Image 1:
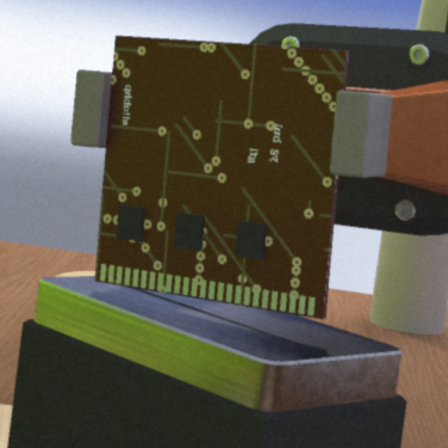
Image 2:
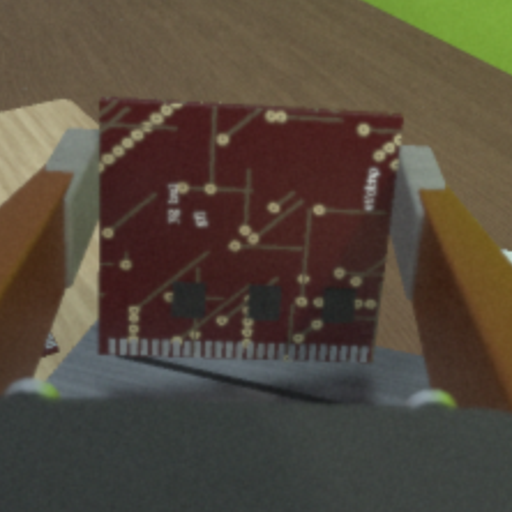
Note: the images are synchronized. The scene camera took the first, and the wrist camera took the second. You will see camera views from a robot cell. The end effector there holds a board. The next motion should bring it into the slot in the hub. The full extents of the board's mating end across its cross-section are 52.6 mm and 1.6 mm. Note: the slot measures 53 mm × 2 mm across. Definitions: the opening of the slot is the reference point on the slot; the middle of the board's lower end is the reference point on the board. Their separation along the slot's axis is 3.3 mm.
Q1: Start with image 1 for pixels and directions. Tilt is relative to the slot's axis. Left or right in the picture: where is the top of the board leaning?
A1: Left
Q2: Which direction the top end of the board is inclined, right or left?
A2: It is inclined to the left.
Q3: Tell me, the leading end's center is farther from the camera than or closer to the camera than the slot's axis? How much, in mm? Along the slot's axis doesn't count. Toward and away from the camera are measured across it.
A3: Closer, 3.3 mm
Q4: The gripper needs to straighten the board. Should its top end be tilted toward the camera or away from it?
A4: toward
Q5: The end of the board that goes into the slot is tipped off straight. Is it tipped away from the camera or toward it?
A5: toward
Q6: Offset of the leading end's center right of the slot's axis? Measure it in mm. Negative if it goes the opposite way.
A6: -0.4
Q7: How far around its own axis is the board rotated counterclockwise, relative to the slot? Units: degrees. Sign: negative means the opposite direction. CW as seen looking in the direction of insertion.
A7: 19
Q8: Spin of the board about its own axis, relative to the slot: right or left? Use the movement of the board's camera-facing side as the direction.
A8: Right
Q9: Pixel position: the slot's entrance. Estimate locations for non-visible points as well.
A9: (205, 312)
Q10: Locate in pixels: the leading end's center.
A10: (205, 299)
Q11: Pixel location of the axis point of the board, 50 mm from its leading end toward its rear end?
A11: (226, 55)
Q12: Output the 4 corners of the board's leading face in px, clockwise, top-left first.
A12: (97, 282), (100, 281), (322, 318), (319, 319)
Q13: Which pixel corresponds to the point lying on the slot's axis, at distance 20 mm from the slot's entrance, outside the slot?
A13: (218, 217)
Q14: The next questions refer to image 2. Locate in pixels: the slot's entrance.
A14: (242, 382)
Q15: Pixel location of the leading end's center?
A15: (237, 356)
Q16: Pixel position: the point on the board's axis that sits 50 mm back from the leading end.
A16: (253, 120)
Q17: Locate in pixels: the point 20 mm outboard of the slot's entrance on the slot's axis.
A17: (242, 292)
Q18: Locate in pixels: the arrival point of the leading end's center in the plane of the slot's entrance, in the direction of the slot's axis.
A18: (237, 371)
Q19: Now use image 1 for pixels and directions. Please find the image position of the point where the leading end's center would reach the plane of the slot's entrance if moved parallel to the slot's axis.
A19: (203, 315)
